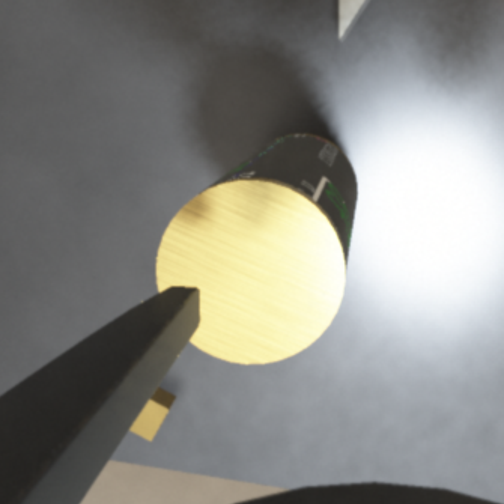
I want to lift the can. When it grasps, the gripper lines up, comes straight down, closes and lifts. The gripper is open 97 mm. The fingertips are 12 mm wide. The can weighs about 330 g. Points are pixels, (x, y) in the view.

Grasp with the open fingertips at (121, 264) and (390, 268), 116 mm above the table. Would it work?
Yes.
